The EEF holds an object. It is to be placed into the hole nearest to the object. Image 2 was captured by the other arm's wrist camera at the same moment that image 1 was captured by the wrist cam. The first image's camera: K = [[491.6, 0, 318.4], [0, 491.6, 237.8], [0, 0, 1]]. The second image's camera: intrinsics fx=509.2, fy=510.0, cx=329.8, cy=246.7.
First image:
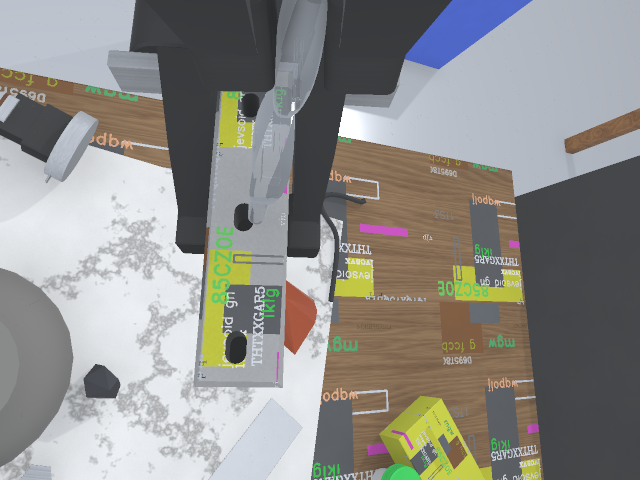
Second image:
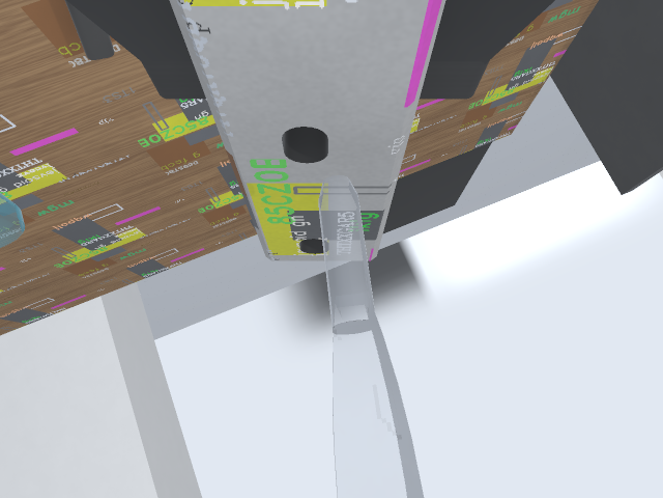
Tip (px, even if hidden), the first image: (256, 214)
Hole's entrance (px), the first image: (243, 217)
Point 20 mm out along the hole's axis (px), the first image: (239, 190)
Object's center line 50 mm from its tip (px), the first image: (279, 120)
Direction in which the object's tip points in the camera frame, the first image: [-0.20, 0.29, 0.93]
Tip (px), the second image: (335, 185)
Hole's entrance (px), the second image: (305, 146)
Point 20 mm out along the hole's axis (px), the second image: (302, 309)
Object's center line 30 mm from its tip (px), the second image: (370, 456)
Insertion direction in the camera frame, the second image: [0.00, -0.94, 0.33]
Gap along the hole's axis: 5 mm
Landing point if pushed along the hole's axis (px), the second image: (335, 149)
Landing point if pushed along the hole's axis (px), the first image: (256, 220)
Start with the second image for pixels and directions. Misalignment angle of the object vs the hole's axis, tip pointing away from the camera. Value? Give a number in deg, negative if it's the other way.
+1
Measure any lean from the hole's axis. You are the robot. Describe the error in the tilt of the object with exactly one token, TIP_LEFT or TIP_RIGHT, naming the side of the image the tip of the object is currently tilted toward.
TIP_LEFT
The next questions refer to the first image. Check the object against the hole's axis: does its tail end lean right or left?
Right
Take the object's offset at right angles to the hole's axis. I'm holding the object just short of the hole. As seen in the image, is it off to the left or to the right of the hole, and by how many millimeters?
To the right, 3 mm
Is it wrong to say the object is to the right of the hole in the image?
No
